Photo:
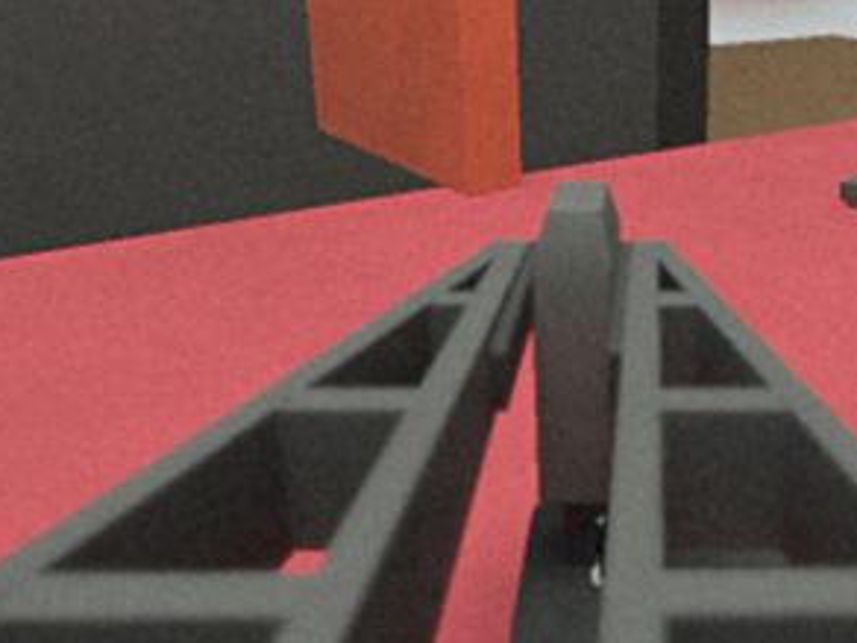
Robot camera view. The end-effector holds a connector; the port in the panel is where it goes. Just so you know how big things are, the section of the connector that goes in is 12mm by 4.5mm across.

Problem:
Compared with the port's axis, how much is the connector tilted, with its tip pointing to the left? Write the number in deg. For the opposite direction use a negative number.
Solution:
0
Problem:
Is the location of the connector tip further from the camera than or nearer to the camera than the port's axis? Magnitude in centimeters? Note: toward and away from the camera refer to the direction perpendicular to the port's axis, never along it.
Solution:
0.3 cm further
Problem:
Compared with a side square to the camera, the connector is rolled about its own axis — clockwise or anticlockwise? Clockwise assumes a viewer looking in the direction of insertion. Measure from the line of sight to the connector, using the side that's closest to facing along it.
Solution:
clockwise
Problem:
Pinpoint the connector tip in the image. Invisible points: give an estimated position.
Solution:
(583, 536)
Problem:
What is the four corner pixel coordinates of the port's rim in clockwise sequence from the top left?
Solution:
(600, 519), (636, 518), (636, 582), (597, 583)
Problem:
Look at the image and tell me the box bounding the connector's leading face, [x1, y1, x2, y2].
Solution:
[563, 508, 602, 567]
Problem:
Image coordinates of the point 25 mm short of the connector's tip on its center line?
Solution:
(580, 375)
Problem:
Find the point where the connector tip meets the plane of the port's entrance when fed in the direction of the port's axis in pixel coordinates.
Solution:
(583, 537)
